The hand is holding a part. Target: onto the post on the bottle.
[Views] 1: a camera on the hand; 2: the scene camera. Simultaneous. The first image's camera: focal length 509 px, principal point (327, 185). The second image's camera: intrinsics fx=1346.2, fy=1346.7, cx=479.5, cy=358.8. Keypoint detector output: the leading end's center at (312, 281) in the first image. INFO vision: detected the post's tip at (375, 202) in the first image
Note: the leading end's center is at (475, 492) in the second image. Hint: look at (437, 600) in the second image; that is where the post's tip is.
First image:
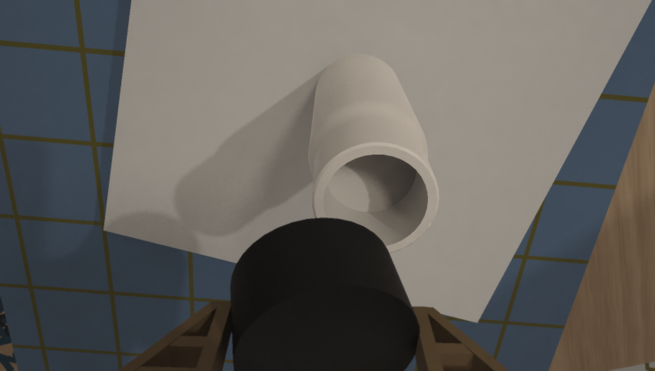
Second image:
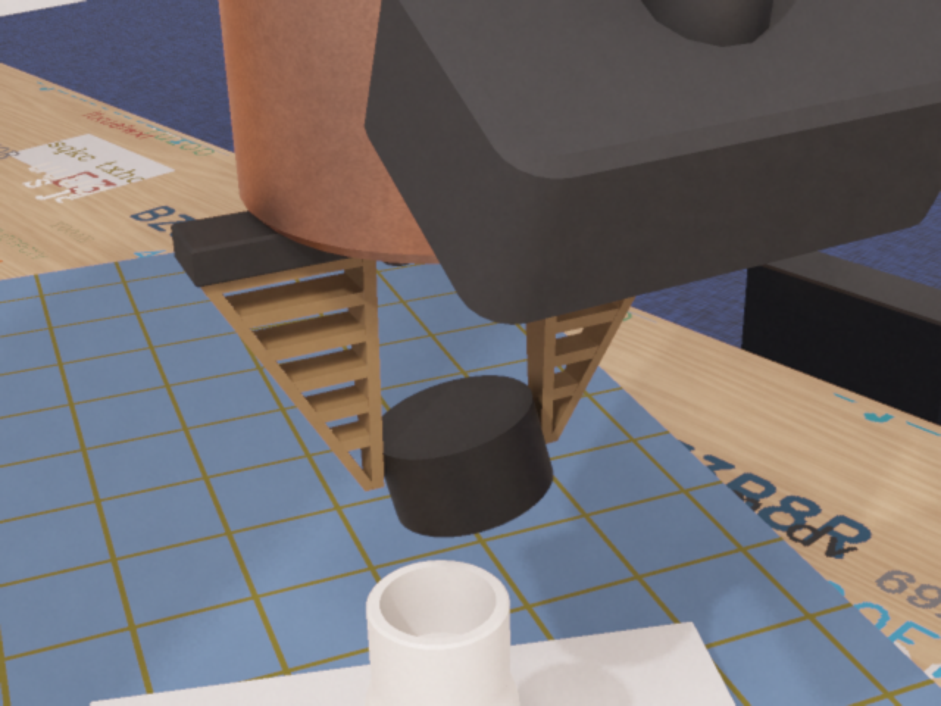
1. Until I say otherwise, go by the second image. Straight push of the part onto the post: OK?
No. Swing the part's back end 14° right and 3° closer to the camera, pivoting on its leading end. Shift the part 7.0 mm left and 12.4 mm closer to the camera. Then guide it straight on.

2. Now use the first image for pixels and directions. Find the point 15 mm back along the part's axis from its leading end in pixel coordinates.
(328, 352)

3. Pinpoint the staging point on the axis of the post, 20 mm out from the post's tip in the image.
(385, 262)

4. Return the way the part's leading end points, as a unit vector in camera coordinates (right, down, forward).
[-0.18, -0.56, 0.81]

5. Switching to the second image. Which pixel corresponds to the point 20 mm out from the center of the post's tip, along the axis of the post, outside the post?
(433, 502)

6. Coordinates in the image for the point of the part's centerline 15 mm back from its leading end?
(452, 417)

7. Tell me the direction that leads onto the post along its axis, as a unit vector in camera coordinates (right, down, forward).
[0.02, 0.89, 0.46]

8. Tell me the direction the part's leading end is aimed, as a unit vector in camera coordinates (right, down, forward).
[0.26, 0.88, 0.40]

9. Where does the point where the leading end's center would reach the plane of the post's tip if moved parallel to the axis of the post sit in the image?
(476, 556)

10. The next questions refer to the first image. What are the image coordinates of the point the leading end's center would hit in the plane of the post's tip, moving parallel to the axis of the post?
(315, 239)
